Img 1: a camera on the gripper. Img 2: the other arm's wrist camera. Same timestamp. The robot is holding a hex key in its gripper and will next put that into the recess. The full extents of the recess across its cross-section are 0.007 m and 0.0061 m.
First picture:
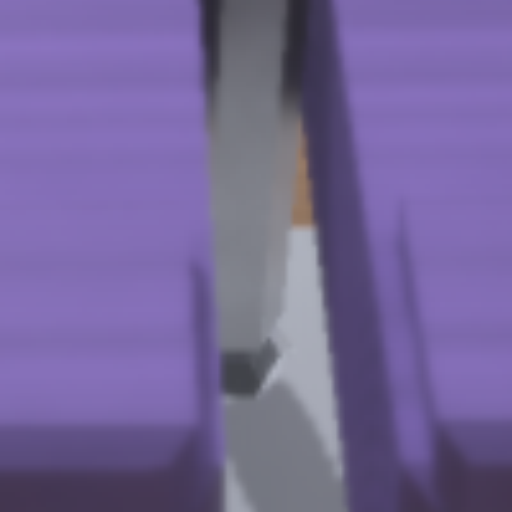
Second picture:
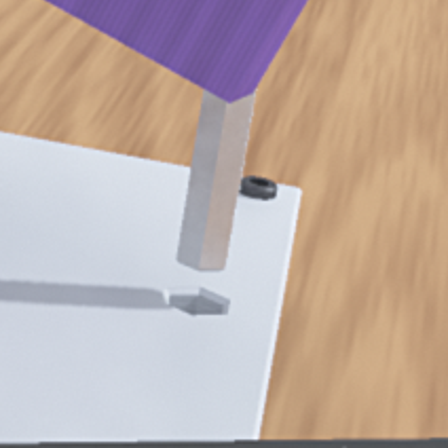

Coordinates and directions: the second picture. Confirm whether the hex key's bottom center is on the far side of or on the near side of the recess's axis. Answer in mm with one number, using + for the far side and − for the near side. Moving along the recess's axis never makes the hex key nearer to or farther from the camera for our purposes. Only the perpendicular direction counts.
0
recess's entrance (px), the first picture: [225, 349]
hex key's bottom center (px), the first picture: [232, 315]
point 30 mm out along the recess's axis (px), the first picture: [238, 80]
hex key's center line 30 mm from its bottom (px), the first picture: [247, 30]
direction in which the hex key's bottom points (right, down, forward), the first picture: [0.03, 0.58, 0.82]
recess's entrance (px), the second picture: [195, 300]
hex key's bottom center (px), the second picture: [201, 262]
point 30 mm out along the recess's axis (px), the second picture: [239, 43]
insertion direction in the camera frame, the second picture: [-0.13, 0.95, 0.28]
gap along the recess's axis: 5 mm
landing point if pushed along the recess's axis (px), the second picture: [194, 301]
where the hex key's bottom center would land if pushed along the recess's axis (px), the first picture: [230, 350]
